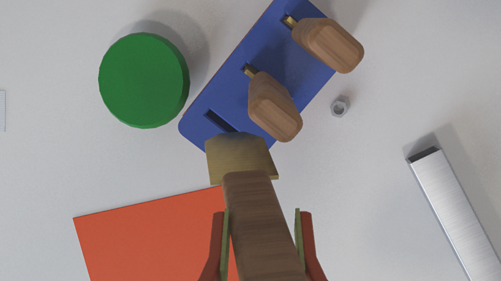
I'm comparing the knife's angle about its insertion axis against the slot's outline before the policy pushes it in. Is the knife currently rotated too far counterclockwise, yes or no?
Yes.
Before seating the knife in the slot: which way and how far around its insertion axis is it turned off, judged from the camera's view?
counterclockwise 40.0°
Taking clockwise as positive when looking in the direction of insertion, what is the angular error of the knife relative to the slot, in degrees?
-40.0°
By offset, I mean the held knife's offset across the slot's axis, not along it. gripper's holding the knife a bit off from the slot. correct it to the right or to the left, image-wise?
to the left
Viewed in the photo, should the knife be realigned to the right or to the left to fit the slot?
Left
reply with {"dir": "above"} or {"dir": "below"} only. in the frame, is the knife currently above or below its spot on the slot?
{"dir": "above"}
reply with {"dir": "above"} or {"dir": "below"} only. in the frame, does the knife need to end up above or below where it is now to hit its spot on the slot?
{"dir": "below"}
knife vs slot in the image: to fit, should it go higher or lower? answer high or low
low
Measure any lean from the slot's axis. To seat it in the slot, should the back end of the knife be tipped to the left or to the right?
left
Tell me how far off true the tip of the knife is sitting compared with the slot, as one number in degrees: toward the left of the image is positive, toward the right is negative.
8.9°
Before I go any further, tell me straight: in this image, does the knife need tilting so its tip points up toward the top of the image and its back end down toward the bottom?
No
